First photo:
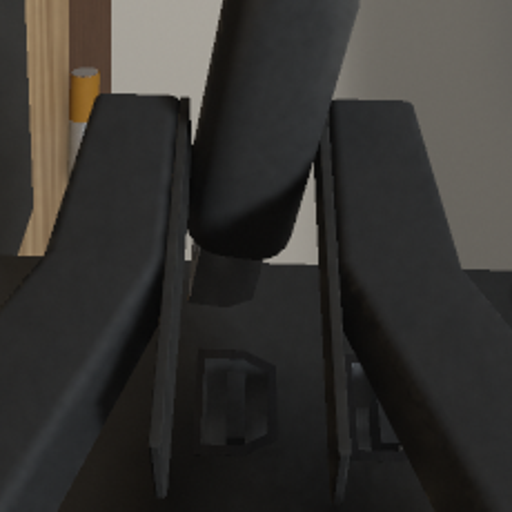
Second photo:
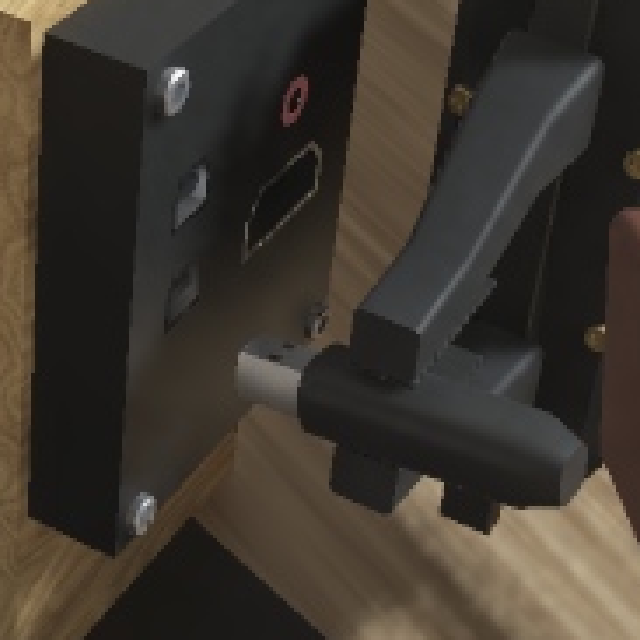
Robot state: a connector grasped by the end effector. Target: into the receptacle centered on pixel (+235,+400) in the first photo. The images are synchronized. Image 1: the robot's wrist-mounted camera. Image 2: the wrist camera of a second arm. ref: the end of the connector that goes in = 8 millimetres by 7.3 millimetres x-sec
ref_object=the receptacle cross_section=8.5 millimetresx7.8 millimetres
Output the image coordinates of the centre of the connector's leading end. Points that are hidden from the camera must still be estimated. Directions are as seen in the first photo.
(221, 271)

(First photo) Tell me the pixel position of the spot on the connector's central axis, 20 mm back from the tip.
(249, 157)

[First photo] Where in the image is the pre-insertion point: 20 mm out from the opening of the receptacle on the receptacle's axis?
(235, 316)

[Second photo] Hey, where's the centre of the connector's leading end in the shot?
(250, 361)

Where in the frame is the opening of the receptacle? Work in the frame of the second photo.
(183, 291)

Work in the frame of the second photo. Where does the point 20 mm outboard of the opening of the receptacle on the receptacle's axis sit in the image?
(300, 340)

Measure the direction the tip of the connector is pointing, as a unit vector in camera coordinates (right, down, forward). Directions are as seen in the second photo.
[-0.83, -0.24, 0.51]

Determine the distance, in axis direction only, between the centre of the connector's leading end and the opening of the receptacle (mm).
15

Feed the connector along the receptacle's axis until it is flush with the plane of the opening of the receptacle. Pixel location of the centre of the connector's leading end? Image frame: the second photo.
(160, 323)

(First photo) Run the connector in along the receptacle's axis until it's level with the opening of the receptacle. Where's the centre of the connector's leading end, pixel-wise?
(222, 336)

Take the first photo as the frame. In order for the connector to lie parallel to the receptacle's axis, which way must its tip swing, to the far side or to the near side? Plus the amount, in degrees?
5 degrees to the far side

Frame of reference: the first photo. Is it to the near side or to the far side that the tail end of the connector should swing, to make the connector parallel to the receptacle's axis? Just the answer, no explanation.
Near side

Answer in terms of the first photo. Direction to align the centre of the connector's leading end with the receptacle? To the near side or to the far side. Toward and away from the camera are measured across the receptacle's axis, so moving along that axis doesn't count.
Near side

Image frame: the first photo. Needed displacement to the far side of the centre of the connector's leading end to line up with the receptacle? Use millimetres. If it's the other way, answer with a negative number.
-7

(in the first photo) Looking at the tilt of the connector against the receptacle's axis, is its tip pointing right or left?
Left

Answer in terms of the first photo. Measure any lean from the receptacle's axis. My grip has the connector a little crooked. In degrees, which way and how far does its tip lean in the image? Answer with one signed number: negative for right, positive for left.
9°
